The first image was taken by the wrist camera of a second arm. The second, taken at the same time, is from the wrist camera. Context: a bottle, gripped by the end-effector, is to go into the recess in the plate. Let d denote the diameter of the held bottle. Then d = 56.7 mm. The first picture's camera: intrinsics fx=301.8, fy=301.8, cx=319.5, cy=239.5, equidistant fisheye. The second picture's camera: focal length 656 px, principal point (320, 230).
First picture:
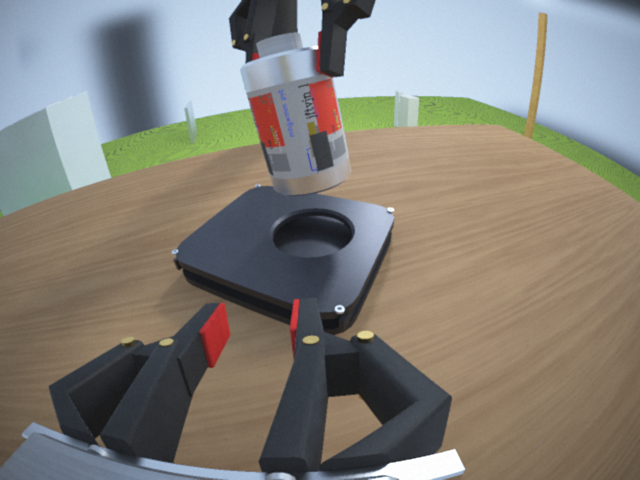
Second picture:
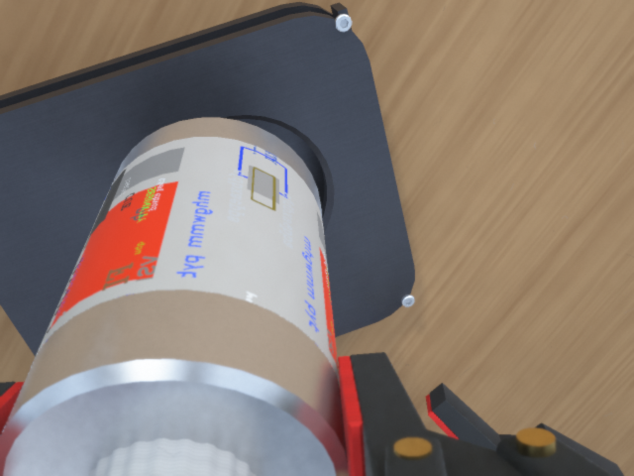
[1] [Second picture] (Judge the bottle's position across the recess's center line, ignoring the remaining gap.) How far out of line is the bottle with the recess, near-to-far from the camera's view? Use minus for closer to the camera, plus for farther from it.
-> -16.4 mm

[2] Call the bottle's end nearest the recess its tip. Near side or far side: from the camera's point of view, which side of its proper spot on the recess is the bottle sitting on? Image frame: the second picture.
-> Near side

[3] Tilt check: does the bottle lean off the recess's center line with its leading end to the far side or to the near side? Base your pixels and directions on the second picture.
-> Near side

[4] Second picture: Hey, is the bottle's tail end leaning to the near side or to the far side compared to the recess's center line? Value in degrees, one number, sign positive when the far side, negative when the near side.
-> 1.8

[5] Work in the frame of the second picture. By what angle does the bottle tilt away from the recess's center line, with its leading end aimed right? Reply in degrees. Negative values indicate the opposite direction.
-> 10.3

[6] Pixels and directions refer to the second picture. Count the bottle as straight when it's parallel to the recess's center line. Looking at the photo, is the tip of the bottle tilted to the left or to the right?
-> To the right.
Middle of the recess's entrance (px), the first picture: (311, 229)
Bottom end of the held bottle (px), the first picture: (312, 179)
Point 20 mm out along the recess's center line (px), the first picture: (310, 205)
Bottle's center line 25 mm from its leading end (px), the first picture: (304, 146)
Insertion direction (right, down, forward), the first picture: [0.04, 0.81, 0.59]
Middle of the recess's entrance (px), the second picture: (243, 204)
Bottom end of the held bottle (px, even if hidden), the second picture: (218, 210)
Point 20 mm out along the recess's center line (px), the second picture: (252, 234)
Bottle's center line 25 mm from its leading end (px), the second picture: (210, 263)
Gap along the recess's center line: 31.1 mm
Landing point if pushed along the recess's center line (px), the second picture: (208, 165)
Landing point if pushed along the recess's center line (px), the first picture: (314, 216)
